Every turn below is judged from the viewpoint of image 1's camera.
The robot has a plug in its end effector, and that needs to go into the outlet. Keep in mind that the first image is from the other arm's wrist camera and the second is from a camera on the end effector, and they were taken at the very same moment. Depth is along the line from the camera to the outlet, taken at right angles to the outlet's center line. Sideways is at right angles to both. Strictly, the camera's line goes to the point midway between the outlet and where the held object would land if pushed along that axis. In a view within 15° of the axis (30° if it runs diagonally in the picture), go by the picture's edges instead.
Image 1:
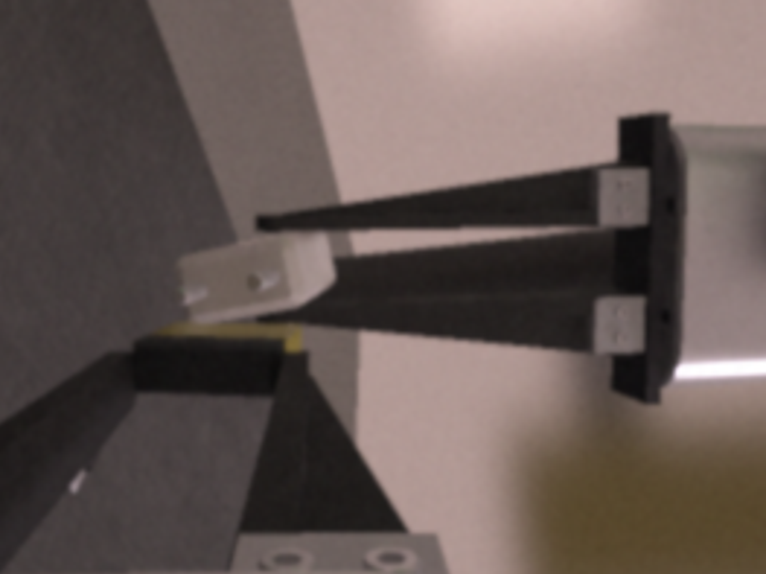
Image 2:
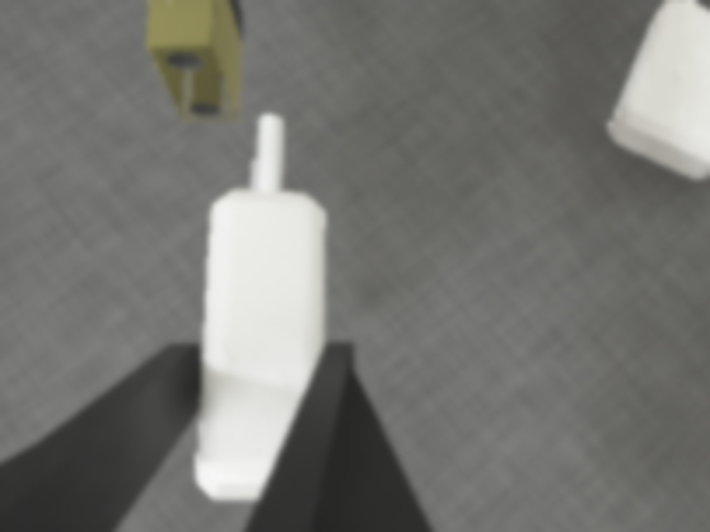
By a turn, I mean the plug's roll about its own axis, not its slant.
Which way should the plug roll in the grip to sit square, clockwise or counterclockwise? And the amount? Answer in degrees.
clockwise, 12°
